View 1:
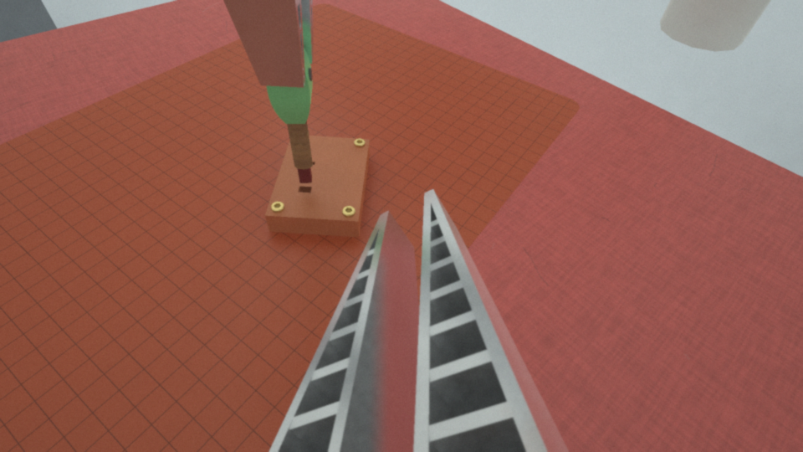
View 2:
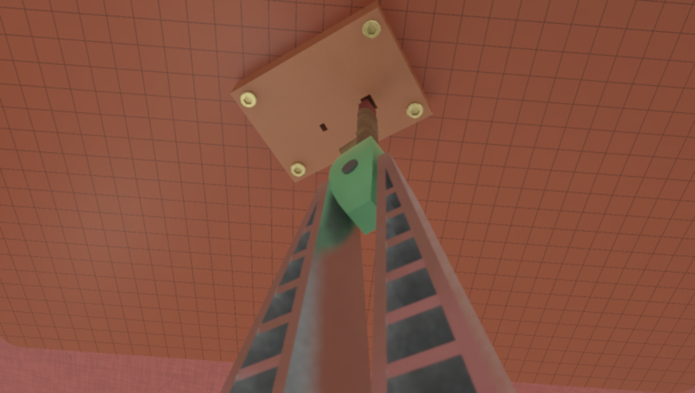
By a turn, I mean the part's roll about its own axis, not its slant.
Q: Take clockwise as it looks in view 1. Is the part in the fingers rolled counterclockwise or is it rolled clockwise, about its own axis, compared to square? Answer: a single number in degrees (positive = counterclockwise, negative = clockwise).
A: 6

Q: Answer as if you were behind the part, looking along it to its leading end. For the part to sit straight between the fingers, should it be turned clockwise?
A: yes

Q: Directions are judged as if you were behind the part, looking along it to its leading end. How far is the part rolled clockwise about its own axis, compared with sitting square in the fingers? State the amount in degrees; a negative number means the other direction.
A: -6
